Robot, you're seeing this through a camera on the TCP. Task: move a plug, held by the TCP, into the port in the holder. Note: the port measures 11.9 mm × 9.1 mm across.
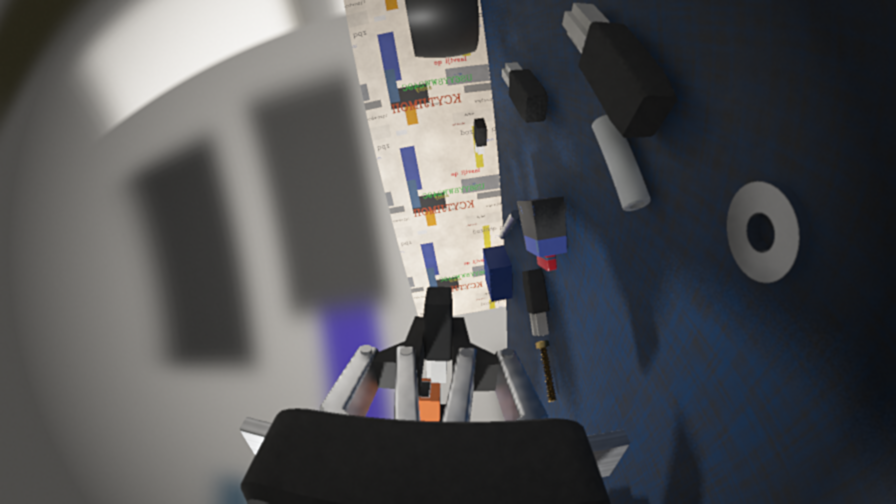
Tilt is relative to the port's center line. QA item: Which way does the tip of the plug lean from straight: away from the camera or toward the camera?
The tip leans 4° away from the camera.
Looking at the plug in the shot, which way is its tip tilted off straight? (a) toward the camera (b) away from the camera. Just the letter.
b
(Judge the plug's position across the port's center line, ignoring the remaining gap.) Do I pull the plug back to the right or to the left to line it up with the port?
left
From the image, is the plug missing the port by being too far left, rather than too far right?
No
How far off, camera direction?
2 mm too close to the camera.
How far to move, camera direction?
2 mm away from the camera.
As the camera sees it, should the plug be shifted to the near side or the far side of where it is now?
the far side
